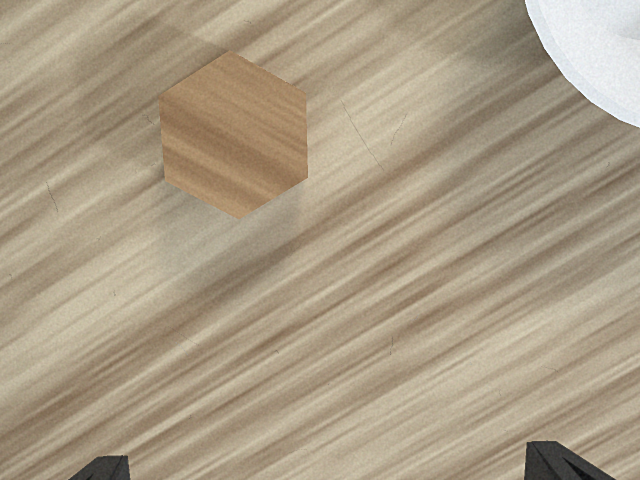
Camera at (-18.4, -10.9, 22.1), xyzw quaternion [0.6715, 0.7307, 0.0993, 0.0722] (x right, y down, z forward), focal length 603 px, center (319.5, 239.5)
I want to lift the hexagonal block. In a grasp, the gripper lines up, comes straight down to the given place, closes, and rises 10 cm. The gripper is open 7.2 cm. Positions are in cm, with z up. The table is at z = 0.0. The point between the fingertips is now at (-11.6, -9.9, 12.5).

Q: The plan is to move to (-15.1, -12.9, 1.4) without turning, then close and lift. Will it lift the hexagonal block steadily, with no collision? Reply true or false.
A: true

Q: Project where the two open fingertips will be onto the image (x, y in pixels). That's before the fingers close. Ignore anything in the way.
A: (131, 186) and (341, 181)

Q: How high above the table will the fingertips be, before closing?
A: 1.4 cm

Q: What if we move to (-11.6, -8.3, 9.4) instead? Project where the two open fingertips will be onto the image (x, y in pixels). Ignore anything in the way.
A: (234, 402) and (542, 392)

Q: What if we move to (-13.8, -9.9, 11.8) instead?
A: (142, 354) and (532, 342)

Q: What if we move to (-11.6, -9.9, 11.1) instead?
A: (149, 441) and (501, 429)

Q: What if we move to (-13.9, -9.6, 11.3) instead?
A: (161, 338) and (536, 327)

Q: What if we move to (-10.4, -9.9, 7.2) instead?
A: (183, 397) and (449, 389)
